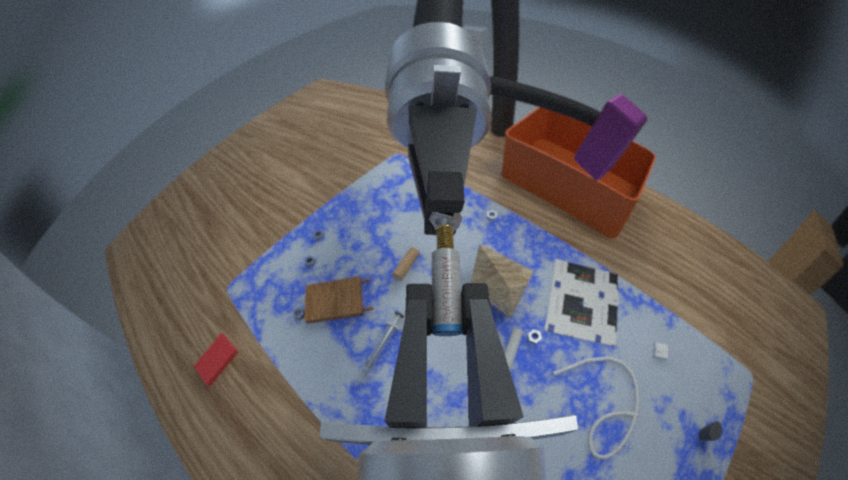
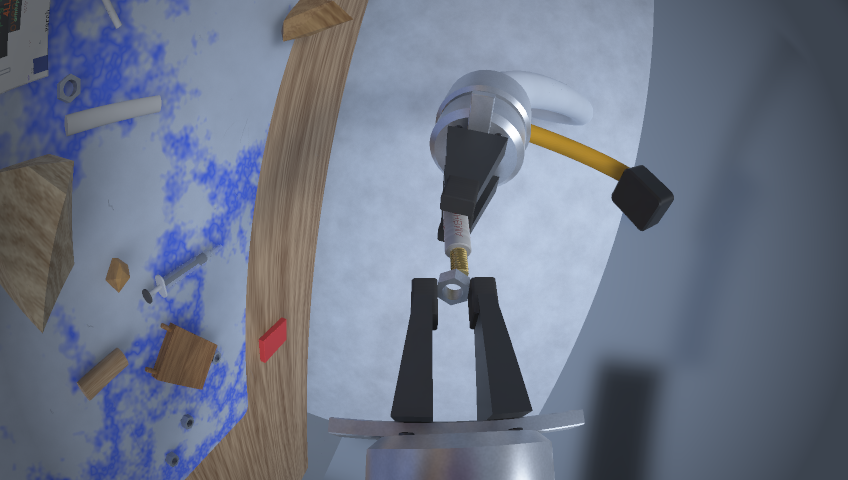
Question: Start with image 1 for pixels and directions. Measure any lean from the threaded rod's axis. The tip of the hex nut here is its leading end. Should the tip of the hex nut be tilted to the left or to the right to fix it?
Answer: The tip should be tilted to the right.

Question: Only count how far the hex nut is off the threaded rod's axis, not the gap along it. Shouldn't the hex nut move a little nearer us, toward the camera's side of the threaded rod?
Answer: Yes

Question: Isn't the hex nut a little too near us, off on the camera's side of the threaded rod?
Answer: No

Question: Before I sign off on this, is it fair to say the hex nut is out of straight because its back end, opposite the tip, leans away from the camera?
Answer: Yes
